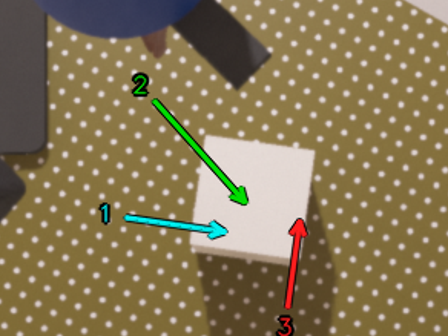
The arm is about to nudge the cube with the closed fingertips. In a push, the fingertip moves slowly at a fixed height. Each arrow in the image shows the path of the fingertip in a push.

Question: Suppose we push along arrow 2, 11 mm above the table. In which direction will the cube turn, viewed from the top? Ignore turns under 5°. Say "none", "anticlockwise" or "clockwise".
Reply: clockwise
